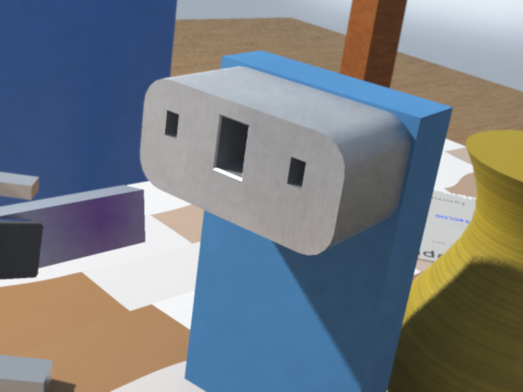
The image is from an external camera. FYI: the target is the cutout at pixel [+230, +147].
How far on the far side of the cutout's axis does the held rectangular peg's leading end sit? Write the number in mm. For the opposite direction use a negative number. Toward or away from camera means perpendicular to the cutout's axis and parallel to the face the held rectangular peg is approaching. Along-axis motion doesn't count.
18.5

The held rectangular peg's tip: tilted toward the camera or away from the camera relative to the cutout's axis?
Toward

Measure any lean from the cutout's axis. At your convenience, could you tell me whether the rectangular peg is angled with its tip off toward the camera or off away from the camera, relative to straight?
Toward

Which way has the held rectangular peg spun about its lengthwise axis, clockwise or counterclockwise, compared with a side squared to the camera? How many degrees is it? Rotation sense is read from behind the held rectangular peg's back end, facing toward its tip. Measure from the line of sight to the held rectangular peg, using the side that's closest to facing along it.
Clockwise, 16.6 deg

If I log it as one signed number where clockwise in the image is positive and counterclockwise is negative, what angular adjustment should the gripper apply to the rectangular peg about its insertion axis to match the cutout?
12.2°

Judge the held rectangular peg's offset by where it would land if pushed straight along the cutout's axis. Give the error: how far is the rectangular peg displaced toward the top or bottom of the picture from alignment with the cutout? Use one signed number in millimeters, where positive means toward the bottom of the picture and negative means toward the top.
+11.6 mm

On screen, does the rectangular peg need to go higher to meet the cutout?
Yes

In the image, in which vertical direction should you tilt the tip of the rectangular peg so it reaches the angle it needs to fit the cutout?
Up

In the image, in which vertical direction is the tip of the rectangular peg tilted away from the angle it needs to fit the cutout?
Down

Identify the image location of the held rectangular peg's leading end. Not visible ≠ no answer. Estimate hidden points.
(134, 213)

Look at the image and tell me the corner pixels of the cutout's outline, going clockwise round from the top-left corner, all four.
(220, 116), (247, 126), (240, 178), (214, 168)

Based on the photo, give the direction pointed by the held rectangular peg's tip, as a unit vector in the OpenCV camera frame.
[0.67, -0.15, 0.72]

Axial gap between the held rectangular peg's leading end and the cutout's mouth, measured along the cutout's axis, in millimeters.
34.1 mm

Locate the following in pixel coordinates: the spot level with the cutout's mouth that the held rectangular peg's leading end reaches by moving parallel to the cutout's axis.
(203, 190)

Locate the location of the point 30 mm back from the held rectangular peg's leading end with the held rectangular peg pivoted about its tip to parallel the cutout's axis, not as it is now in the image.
(61, 237)
